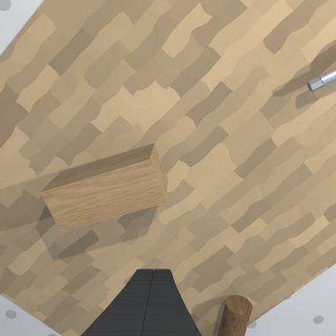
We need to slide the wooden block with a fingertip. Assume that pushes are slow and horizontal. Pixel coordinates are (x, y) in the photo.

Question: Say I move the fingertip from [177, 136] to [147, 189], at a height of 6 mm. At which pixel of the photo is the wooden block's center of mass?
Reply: [109, 186]

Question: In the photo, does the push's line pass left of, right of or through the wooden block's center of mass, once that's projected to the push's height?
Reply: Right of it

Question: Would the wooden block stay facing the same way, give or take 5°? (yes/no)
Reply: no
